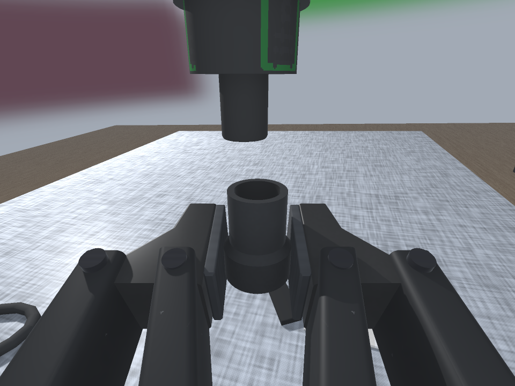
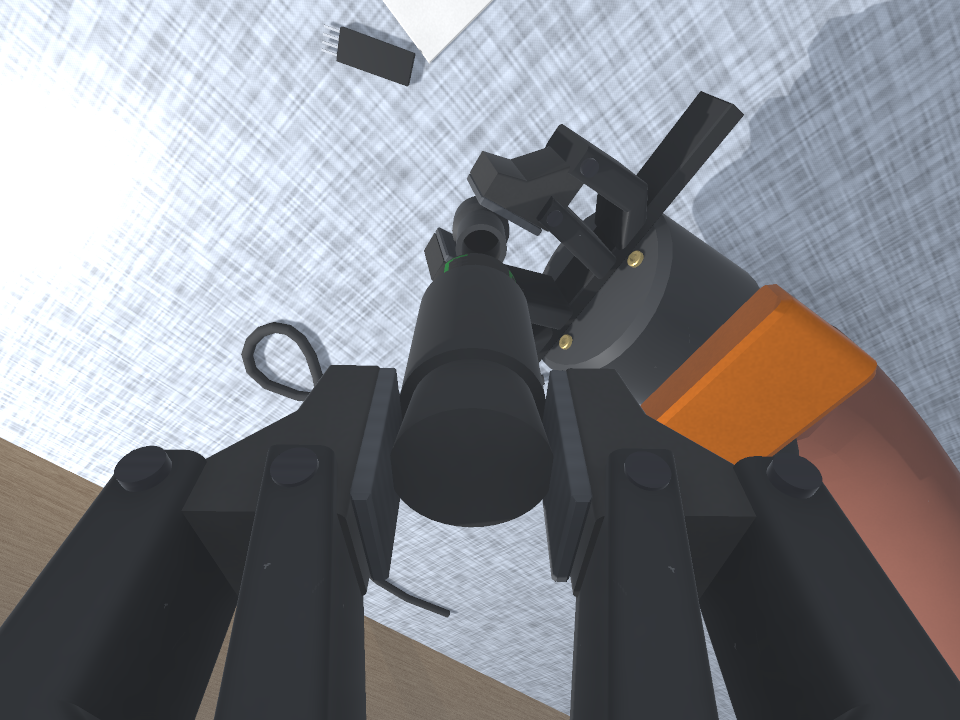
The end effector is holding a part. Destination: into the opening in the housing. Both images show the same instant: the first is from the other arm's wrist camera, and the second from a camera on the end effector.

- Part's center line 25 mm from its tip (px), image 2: (473, 323)
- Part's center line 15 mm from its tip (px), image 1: (243, 53)
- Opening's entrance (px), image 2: (481, 249)
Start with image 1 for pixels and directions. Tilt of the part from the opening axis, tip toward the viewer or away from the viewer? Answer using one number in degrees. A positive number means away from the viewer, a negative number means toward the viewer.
0
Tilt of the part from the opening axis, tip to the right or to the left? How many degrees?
0°
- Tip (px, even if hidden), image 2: (474, 273)
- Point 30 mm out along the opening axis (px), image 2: (482, 300)
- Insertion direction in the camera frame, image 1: [0.00, 0.91, 0.41]
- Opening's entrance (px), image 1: (257, 189)
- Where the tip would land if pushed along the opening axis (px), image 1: (245, 188)
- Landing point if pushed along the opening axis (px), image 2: (474, 256)
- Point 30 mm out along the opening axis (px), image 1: (257, 29)
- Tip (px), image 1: (244, 137)
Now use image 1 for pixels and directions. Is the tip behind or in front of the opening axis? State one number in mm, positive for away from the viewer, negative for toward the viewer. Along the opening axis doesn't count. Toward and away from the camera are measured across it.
0
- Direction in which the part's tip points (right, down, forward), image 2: [0.00, -0.54, 0.84]
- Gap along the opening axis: 12 mm
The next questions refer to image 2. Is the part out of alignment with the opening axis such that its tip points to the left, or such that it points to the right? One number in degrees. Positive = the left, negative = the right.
0
